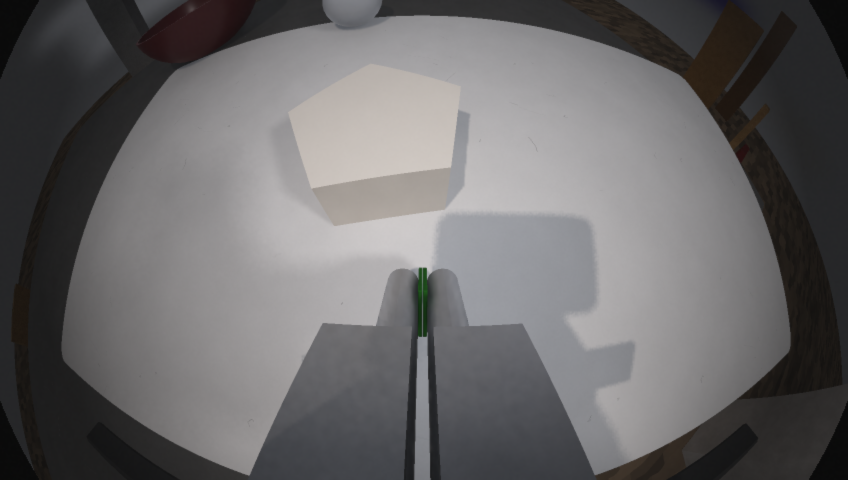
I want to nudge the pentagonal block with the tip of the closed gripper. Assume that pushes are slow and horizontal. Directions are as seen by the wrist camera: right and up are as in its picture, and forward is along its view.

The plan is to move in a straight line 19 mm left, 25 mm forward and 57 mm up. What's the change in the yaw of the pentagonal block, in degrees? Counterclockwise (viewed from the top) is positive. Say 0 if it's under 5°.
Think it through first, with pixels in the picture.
The push goes from [422, 288] to [382, 155].
In the picture, it goes mostly up.
The center of mass is at [378, 137].
The push's line passes through the center of mass.
Pushing up, through the center of mass, slides it with almost no turn.
Answer: 0
